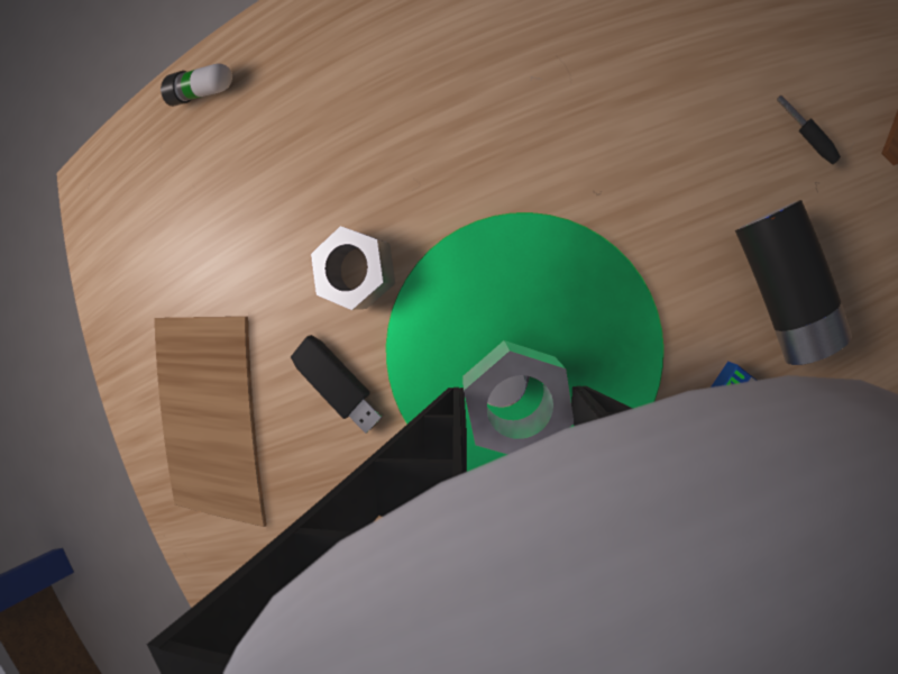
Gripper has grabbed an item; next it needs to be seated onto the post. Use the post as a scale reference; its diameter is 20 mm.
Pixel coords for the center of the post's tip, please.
[500, 382]
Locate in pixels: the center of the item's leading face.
[513, 391]
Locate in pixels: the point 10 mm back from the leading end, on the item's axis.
[517, 400]
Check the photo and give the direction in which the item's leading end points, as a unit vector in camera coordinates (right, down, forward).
[0.00, -0.16, 0.99]
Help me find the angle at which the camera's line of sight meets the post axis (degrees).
12
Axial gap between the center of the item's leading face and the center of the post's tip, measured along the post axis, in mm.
Hard to tell when looking along the axis: probably 10 to 29 mm. A side view would help.
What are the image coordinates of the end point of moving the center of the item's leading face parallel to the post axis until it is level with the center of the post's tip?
[516, 385]
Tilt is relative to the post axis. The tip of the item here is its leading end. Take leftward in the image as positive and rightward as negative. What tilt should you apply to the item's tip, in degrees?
-12°
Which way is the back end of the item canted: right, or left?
It's canted right.
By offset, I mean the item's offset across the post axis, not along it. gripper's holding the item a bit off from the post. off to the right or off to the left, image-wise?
to the right
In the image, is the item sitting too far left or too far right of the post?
Right
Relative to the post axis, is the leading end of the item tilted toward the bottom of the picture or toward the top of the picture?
Up
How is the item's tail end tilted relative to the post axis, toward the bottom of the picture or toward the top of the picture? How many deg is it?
6° down
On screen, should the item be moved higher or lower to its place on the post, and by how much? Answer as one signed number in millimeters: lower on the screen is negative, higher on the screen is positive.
+1.0 mm
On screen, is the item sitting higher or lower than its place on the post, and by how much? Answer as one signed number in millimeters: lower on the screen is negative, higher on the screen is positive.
-1.0 mm
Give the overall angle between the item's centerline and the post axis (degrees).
13
